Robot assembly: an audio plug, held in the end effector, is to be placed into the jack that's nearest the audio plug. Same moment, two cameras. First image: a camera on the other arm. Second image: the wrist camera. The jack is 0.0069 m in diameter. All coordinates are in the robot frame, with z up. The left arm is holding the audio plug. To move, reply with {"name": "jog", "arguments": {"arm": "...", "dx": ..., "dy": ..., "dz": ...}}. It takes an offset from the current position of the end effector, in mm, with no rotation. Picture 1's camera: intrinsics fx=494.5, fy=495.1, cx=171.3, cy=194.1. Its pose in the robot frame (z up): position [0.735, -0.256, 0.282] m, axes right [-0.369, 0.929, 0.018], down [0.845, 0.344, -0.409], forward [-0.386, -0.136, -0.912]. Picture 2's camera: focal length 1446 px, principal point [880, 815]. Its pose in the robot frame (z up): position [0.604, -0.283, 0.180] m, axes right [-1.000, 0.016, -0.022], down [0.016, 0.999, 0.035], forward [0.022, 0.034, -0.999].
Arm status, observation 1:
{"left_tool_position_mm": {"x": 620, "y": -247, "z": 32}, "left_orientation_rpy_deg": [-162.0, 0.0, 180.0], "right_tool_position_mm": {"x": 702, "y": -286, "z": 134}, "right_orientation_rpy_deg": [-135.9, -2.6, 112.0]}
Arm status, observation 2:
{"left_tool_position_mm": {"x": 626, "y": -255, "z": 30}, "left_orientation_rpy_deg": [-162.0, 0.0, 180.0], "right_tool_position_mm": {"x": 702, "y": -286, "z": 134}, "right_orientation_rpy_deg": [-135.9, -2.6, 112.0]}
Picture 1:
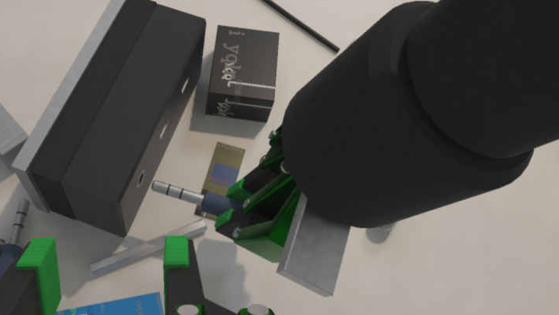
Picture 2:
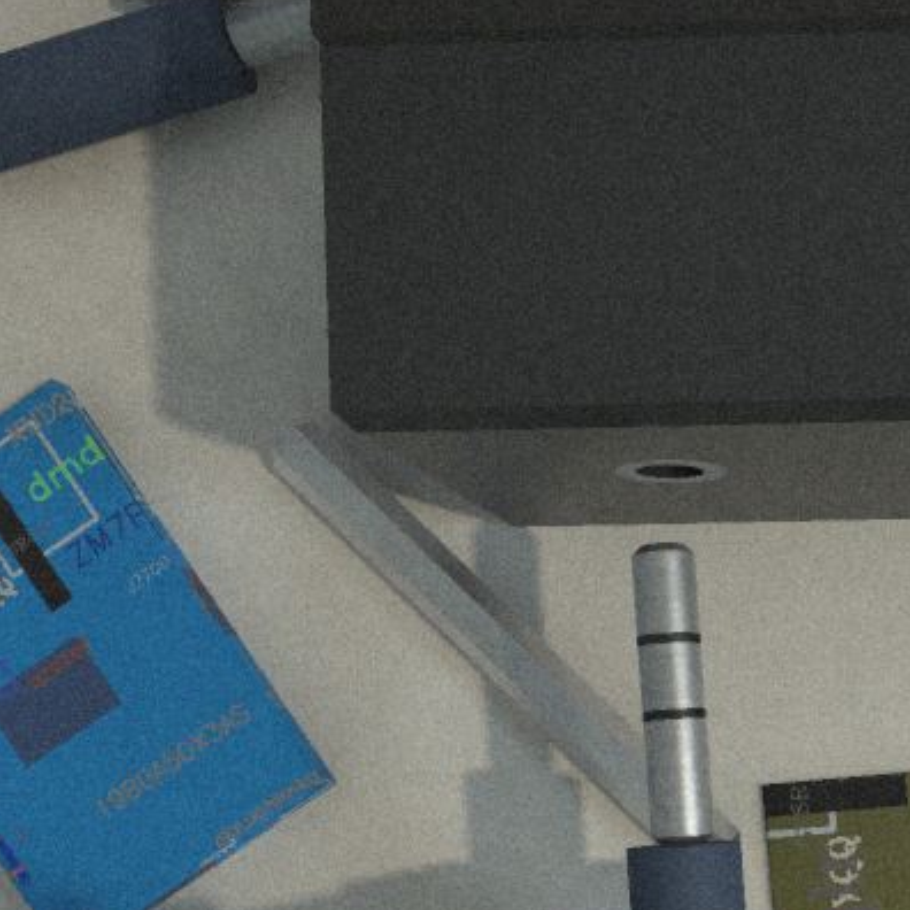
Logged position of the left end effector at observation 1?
{"x": 620, "y": -247, "z": 32}

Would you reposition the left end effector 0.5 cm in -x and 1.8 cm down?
{"name": "jog", "arguments": {"arm": "left", "dx": -5, "dy": 0, "dz": -18}}
